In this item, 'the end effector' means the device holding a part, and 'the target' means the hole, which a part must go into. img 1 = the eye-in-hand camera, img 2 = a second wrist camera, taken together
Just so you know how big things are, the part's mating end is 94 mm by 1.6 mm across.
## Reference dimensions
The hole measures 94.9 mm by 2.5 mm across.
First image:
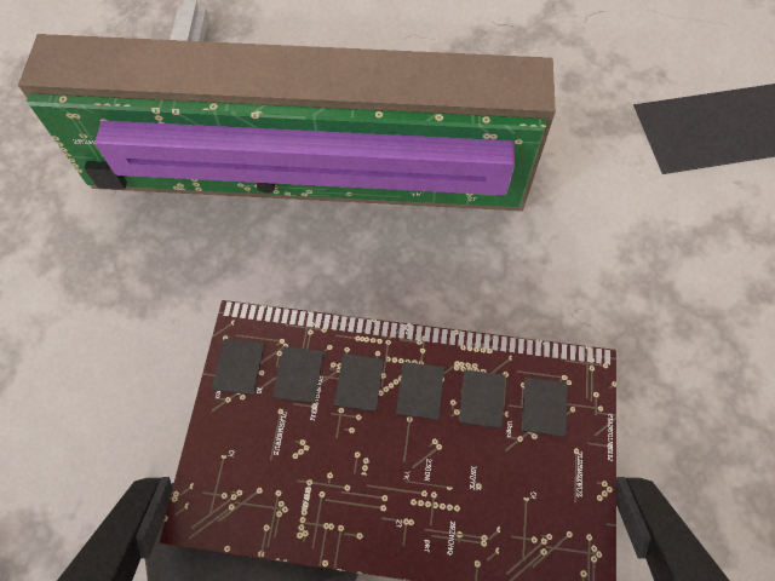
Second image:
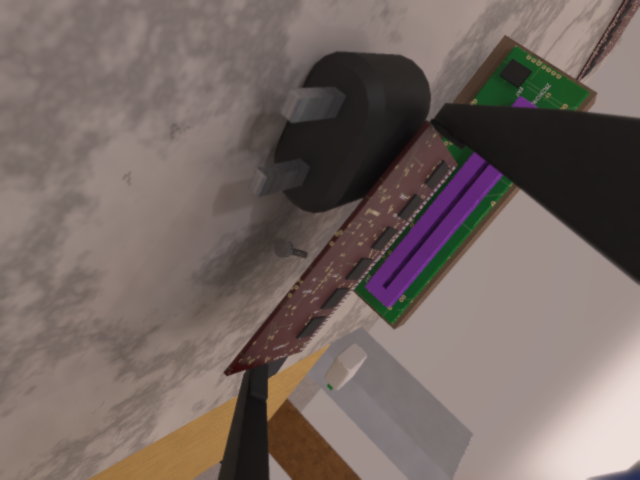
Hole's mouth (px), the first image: [306, 170]
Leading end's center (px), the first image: [415, 325]
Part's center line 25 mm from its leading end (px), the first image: [402, 428]
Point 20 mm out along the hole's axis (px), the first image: [296, 236]
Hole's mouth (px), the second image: [450, 207]
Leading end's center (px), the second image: [374, 261]
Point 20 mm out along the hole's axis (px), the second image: [441, 204]
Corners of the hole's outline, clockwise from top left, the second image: [519, 119], [524, 122], [387, 287], [383, 283]
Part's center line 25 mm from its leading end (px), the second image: [354, 259]
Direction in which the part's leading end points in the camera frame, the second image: [0.38, 0.07, 0.92]
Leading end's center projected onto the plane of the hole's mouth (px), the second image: [403, 258]
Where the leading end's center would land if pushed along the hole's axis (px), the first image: [423, 179]
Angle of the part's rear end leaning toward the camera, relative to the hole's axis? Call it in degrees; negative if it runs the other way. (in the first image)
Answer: -1
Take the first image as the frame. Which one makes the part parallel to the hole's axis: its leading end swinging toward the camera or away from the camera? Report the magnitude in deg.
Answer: 1° away
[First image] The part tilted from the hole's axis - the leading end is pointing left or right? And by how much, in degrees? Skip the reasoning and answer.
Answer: 4° right
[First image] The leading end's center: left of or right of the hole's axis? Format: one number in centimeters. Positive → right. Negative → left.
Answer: 3.08
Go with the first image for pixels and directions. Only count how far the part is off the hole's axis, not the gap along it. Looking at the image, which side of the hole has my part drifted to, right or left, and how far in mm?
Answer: Right, 30.8 mm
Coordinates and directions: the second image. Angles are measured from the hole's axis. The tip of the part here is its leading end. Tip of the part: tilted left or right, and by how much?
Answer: Left by 2°
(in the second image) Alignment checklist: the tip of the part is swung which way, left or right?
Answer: left
